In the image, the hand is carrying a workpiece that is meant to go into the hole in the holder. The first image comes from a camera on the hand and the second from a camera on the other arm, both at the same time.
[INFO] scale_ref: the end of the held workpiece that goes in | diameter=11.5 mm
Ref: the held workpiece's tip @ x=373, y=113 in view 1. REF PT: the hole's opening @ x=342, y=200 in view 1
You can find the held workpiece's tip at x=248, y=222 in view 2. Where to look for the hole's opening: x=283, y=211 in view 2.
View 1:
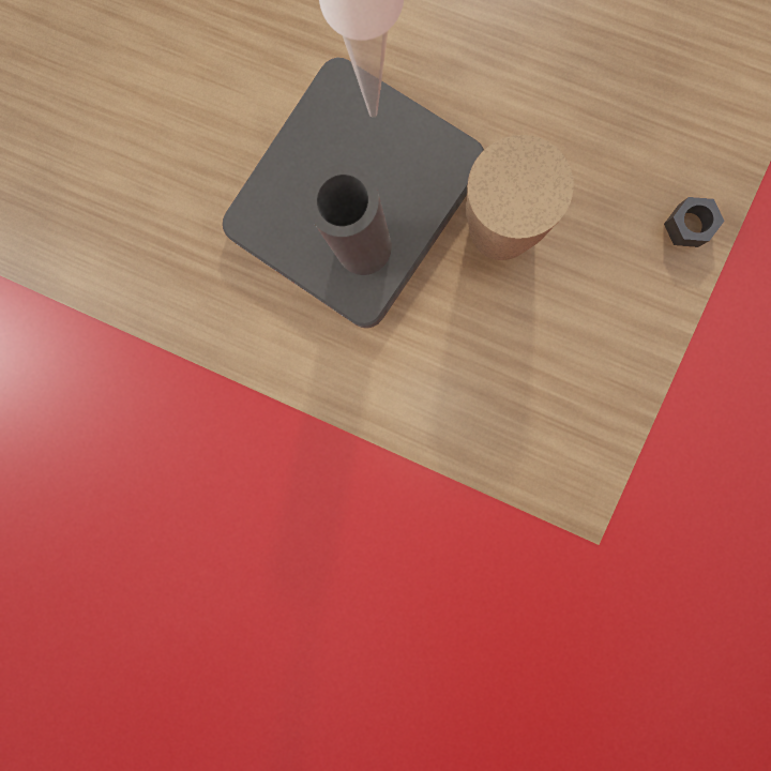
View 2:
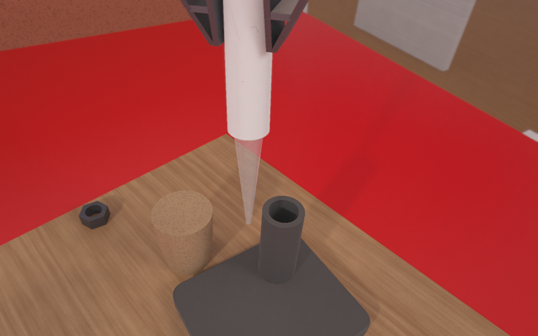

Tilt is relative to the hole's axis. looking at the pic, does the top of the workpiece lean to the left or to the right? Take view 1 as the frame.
right
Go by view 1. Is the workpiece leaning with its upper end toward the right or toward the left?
Its upper end is leaning toward the right.
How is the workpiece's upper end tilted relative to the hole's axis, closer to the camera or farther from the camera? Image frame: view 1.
closer
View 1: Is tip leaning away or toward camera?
away
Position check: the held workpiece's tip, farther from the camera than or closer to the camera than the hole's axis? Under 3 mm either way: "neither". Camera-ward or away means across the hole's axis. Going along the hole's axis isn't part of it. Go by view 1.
farther
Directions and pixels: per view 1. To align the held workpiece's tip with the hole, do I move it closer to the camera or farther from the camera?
closer
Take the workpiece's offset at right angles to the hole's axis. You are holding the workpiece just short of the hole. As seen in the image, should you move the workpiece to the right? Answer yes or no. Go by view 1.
No
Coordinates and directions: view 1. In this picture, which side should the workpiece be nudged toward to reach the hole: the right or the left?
It should be nudged toward the left.
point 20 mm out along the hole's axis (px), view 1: x=329, y=172
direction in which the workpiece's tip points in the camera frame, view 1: [0.02, -0.07, 1.00]
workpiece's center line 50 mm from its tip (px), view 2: x=248, y=127
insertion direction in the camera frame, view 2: [-0.06, 0.75, 0.66]
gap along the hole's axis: 8.7 mm
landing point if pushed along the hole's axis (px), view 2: x=248, y=234
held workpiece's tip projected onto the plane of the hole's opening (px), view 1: x=376, y=128
